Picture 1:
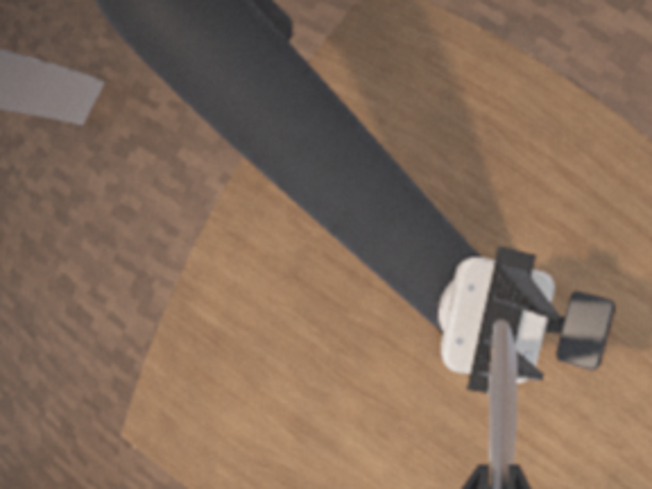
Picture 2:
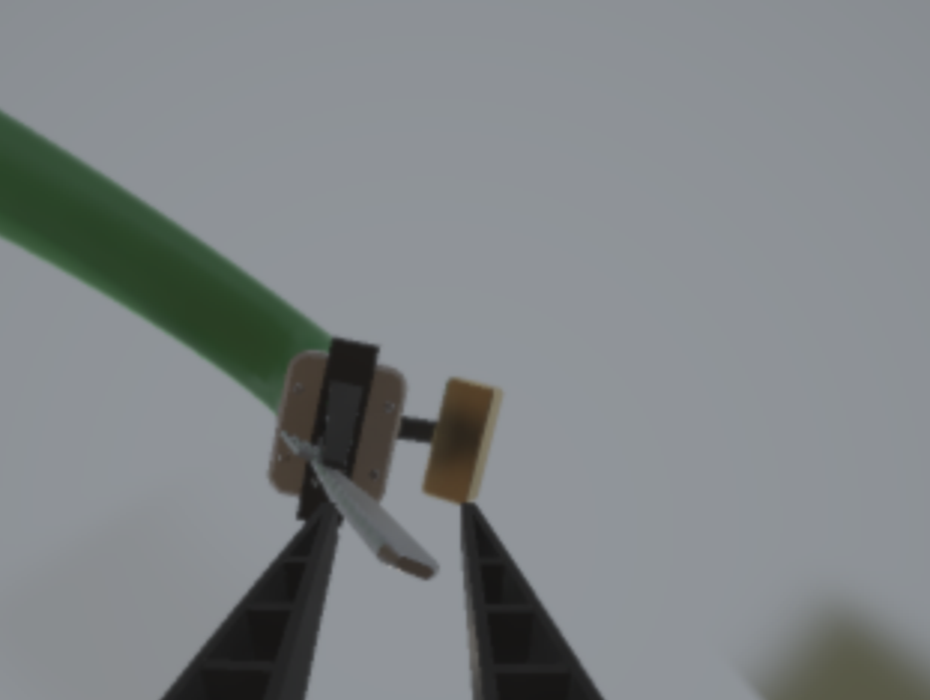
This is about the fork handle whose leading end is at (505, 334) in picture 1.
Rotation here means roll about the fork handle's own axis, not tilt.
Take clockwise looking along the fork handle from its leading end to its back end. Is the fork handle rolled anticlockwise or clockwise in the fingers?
clockwise
